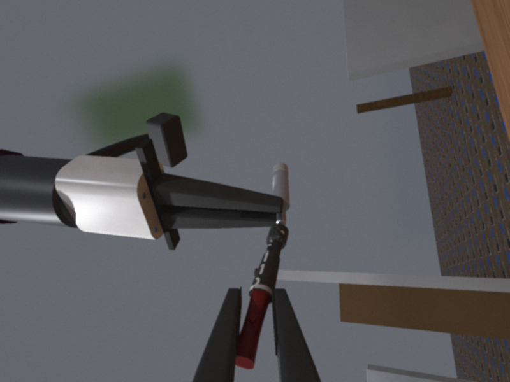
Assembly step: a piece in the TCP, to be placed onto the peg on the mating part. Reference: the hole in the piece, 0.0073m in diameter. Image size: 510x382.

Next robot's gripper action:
Swing the piece's back end 11° to the right and 5° away from the viewer, pivoting on its leading end. Move the piece 1 mm to the right and 1 mm toward the viewer. Then slide it straight on.
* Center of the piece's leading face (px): (279, 230)
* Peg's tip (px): (281, 223)
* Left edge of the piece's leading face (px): (269, 229)
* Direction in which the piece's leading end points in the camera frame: [0.26, -0.53, 0.81]
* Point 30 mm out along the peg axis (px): (281, 259)
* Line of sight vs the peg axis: 45°
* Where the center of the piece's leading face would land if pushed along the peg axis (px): (279, 224)
